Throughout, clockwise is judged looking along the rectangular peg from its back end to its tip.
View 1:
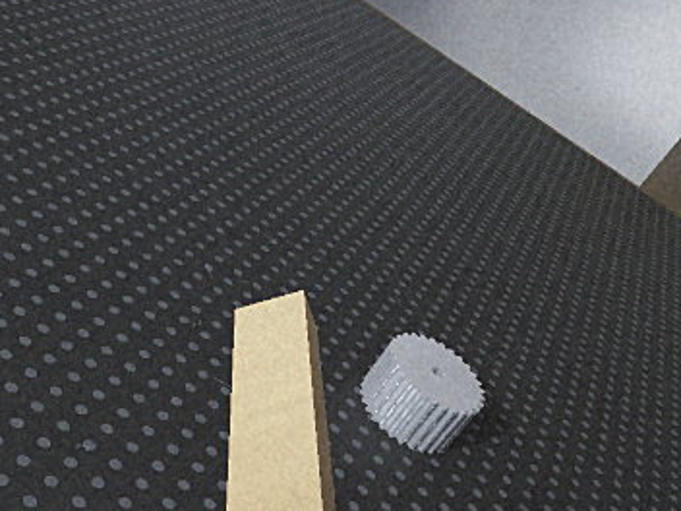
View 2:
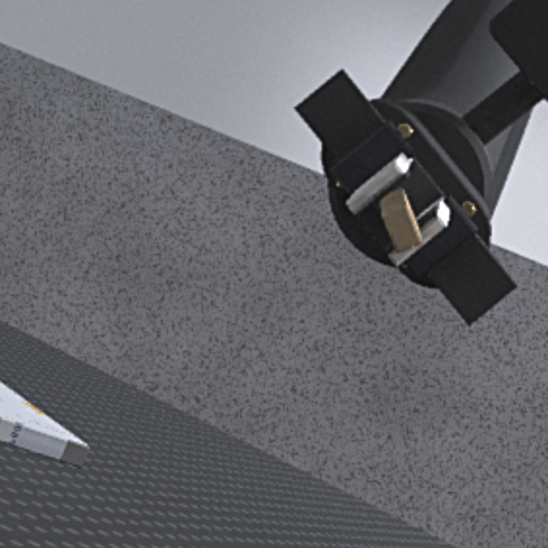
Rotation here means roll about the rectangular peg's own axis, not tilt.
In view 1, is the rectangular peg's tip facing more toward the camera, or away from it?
away
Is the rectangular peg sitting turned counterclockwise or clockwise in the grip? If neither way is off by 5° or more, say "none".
counterclockwise
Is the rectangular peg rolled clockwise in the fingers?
no
